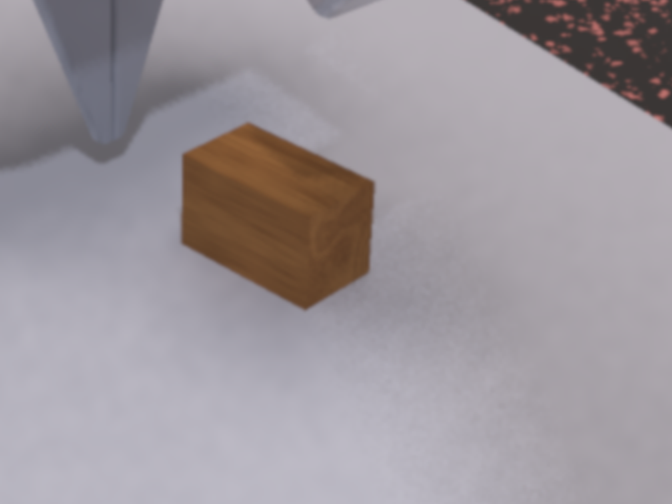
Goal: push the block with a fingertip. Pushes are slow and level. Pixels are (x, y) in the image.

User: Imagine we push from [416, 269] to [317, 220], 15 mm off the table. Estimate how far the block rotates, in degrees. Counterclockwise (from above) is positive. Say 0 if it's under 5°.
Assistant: 0
